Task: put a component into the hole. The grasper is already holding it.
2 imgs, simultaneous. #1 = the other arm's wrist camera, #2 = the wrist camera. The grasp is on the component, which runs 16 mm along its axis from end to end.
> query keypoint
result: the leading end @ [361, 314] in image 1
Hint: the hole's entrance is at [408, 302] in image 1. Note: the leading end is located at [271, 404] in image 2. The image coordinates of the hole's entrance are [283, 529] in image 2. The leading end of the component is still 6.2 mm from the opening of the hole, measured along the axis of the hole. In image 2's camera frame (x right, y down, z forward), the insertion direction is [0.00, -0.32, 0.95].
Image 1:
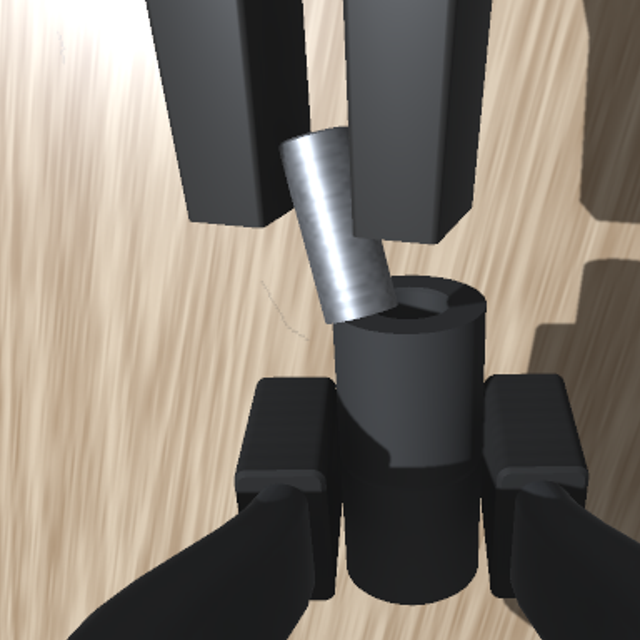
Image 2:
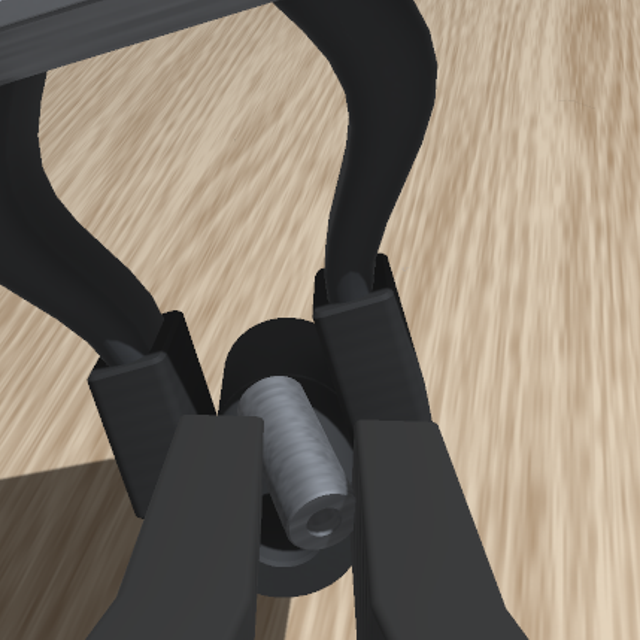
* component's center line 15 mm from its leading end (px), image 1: [319, 151]
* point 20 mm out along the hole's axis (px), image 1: [406, 120]
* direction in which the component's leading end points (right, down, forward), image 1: [0.24, 0.95, 0.20]
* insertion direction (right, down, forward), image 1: [0.01, 0.87, 0.49]
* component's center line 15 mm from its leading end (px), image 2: [319, 511]
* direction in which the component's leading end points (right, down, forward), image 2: [-0.30, -0.49, 0.82]
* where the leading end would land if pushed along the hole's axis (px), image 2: [272, 376]
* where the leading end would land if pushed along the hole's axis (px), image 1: [364, 373]
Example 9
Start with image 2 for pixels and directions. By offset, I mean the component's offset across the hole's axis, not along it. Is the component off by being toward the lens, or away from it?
Toward the lens, 18.4 mm.
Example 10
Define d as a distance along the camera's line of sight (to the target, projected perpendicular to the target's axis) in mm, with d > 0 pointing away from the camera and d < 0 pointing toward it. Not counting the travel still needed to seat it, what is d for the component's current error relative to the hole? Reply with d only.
-18.4
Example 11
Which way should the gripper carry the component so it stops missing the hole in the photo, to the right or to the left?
It should carry it to the right.
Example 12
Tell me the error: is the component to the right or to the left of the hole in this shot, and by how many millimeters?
To the left, 1.7 millimeters
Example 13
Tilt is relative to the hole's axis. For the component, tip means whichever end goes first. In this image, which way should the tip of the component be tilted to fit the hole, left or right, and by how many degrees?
Right, 18 degrees
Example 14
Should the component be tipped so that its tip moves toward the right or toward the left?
Its tip should move toward the right.
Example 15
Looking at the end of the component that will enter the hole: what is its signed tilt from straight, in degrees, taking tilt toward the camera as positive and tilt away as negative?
12°
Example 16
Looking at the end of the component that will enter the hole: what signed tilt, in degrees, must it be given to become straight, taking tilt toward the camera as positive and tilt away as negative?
-12°
